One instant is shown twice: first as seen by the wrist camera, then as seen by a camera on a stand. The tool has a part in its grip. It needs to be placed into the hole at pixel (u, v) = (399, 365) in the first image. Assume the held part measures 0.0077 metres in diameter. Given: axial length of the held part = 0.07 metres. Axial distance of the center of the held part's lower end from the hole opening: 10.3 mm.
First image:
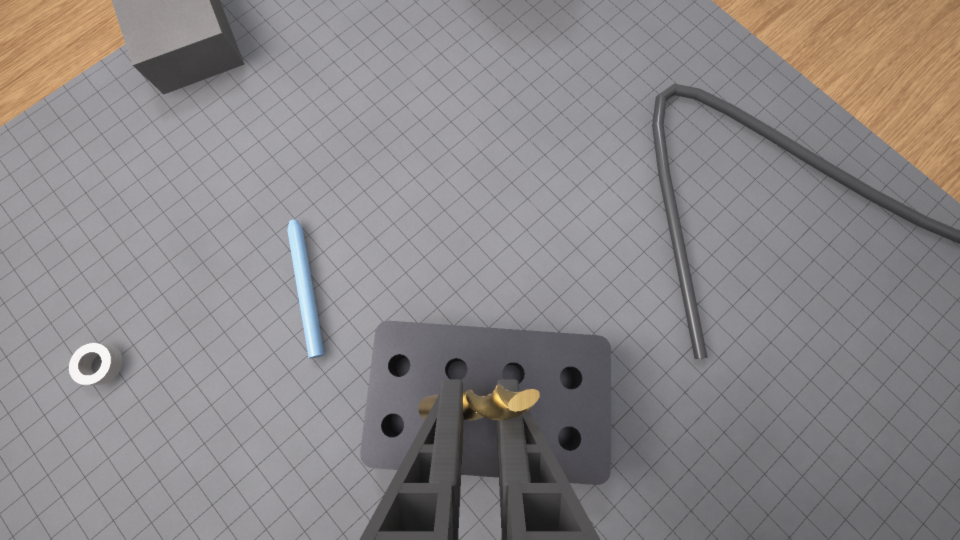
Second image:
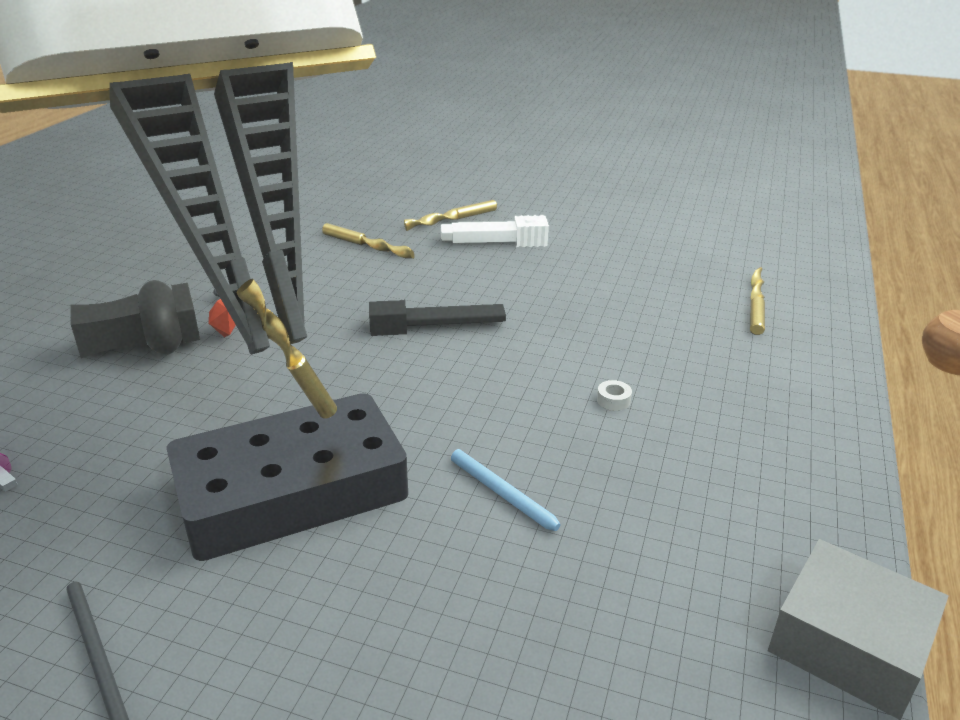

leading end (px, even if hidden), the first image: (429, 408)
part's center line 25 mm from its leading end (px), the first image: (452, 406)
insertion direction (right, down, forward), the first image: [0.00, 0.24, 0.97]
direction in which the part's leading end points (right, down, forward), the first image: [-0.36, 0.28, 0.89]
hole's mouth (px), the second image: (372, 442)
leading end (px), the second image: (329, 412)
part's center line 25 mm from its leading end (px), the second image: (302, 371)
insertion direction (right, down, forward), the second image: [-0.01, 0.84, 0.55]
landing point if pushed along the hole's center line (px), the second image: (331, 432)
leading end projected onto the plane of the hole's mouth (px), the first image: (432, 407)
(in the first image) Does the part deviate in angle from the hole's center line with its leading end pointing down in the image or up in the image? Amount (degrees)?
3° down
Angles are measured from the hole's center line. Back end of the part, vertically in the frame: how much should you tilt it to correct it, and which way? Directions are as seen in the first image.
3°, down
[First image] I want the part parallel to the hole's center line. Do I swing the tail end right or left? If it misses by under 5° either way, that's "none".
left
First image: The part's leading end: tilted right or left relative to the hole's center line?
left
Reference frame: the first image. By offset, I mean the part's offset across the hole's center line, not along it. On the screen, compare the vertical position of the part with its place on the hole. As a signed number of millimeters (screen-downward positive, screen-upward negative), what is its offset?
+14.3 mm
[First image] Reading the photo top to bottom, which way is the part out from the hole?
Toward the bottom
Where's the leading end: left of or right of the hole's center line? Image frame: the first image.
right
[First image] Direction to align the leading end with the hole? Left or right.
left
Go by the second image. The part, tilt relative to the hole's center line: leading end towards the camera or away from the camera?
away
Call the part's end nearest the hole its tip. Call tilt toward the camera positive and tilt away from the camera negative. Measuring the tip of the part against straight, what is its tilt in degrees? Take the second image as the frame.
-10°
